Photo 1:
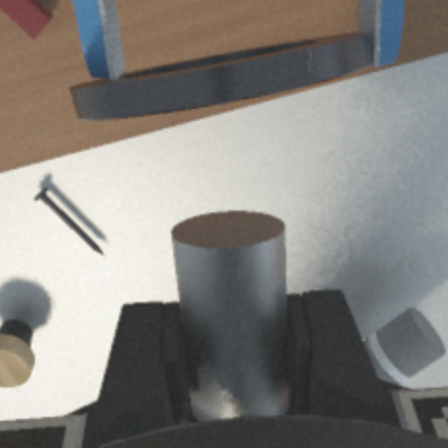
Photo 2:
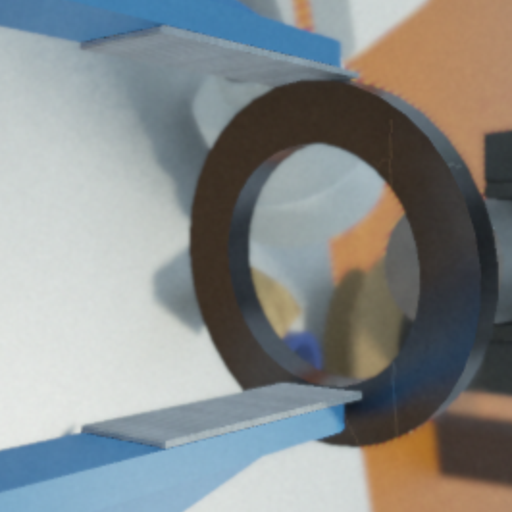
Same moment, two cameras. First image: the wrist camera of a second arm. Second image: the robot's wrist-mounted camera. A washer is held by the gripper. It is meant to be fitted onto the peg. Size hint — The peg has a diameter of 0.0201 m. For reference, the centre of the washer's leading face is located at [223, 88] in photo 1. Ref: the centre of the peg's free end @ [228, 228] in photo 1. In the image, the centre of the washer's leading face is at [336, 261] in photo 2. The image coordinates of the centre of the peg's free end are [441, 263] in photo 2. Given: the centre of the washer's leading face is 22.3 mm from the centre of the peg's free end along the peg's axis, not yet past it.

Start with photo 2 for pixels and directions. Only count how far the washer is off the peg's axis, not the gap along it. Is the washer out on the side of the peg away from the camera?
Yes
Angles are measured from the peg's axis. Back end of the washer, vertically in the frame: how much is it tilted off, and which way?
7°, down
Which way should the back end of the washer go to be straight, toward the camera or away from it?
Toward the camera, by 3°.
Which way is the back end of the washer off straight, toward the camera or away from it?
Away from the camera, by 3°.
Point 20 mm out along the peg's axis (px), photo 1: [219, 107]
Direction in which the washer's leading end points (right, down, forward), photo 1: [0.16, 0.87, 0.46]
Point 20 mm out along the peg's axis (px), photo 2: [366, 268]
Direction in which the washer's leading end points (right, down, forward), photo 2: [0.65, -0.12, 0.75]
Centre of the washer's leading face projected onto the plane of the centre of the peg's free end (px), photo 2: [422, 257]
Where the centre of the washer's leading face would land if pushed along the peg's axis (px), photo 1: [232, 222]
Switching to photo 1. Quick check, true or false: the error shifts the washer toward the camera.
False
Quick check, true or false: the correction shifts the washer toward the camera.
True
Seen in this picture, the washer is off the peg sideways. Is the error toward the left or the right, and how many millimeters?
Toward the right, 0.9 mm
